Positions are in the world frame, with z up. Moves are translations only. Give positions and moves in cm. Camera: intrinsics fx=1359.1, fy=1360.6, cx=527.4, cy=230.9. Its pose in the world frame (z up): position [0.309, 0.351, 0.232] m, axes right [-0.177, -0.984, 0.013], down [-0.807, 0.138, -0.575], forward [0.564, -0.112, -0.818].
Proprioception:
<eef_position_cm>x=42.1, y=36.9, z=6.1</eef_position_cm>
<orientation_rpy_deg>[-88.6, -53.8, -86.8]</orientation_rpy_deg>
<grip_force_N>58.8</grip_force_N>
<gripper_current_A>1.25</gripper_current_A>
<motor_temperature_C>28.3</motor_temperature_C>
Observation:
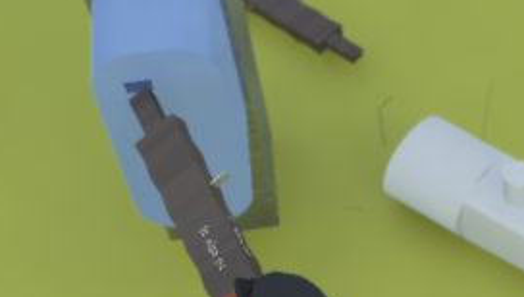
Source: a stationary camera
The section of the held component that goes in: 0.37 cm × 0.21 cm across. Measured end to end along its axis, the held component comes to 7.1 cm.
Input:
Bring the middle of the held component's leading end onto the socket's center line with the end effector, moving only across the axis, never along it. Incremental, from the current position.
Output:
x=0.0, y=0.0, z=0.1
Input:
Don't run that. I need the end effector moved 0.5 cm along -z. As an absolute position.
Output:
x=42.1, y=36.9, z=5.6
